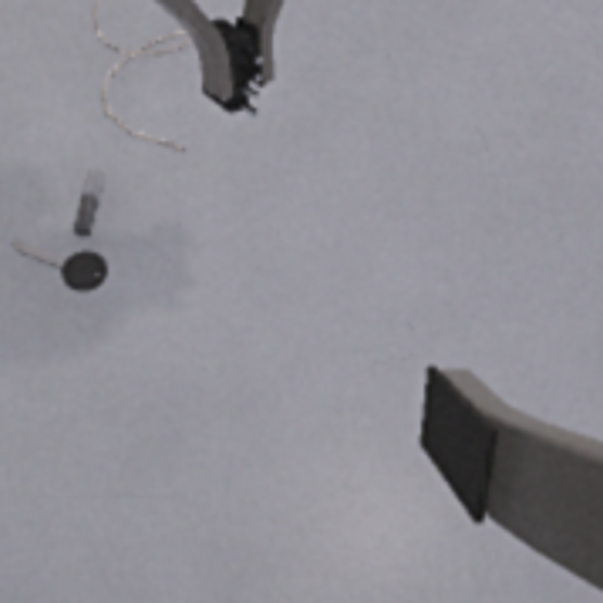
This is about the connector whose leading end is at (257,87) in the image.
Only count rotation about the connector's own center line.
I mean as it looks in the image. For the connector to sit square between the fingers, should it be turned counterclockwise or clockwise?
Counterclockwise
